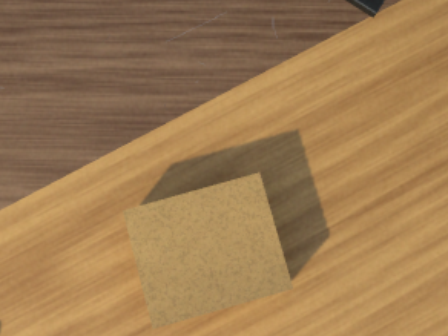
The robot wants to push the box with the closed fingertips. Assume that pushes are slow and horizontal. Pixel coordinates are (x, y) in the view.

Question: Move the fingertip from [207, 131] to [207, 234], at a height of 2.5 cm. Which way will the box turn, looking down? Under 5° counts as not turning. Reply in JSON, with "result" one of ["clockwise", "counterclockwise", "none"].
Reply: {"result": "none"}
